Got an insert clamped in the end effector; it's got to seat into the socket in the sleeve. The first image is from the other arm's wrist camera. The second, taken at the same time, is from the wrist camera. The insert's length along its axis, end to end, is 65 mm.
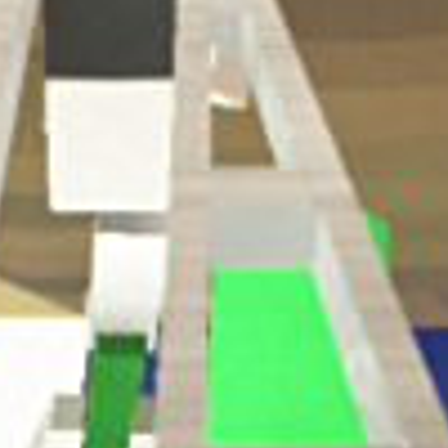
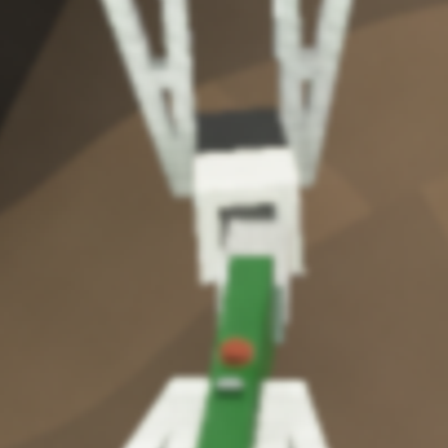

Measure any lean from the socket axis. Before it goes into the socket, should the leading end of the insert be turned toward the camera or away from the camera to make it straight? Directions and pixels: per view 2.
away
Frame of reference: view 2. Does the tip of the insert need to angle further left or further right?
Further left
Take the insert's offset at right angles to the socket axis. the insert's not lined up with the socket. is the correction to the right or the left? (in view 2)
to the left
